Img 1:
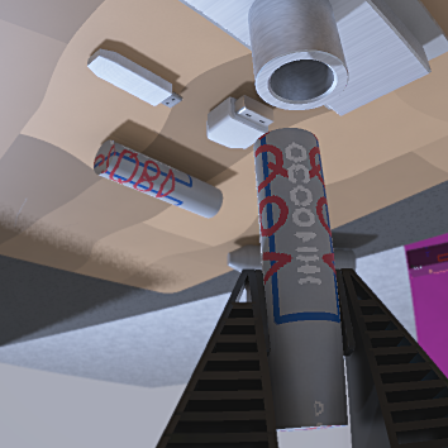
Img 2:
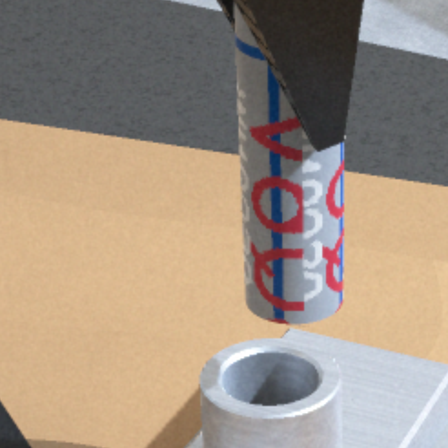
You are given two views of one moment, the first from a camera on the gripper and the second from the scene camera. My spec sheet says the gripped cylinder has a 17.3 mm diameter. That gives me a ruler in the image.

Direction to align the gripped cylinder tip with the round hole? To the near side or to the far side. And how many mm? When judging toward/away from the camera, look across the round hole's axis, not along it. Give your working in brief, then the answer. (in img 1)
Img 1: tip at (286, 146), round hole at (302, 82)
Img 2: tip at (294, 298), round hole at (270, 375)
Let g be the gap along the axis, d the offset away from img 1's camera, and s the offset to the right in img 1
s ≈ -6.9 mm
In img 1 it looks 15.8 mm out along the axis: 0.78 g + 0.63 d + 0.02 s = 15.8
In img 2 it looks 4.5 mm across the axis (right is positive): 0.85 d - 0.53 s = 4.5
Solving: g = 19.6 mm, d = 1.0 mm
Final answer: Near side, 1.0 mm
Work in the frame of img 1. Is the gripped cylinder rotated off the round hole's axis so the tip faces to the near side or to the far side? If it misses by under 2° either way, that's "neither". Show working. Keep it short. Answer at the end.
If it were straight, the gripped cylinder would be seen about 57° from end-on
It's seen about 57° from end-on
Its tail end leans 57 - 57 = 0°
Final answer: neither
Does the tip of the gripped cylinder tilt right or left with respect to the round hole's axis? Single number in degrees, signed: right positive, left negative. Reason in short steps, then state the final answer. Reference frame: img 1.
Tip at (286, 146)
50 mm back along its center line: (303, 336)
If it were straight, that would be at (303, 336)
The difference has a component of 0.0 px left
At about 4.42 px/mm, that's 0.0 / 4.42 = 0.0 mm
Its tail end leans asin(0.0 / 50) = 0° that way
Final answer: 0
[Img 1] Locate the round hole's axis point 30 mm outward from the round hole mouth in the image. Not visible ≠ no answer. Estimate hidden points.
(316, 175)
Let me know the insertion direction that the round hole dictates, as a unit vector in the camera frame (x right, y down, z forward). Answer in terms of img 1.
[0.00, -0.92, 0.39]
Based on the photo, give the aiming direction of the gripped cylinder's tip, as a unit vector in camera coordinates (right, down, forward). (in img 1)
[0.00, -0.92, 0.39]
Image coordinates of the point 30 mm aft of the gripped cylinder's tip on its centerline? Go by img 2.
(291, 140)
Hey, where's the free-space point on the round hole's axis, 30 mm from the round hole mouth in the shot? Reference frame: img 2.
(266, 231)
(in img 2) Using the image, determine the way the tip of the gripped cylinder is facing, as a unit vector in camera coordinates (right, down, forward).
[-0.01, 0.81, 0.58]
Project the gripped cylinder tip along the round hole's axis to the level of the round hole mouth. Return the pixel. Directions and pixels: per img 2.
(295, 390)
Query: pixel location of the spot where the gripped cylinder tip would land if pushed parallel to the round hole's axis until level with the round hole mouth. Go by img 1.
(278, 88)
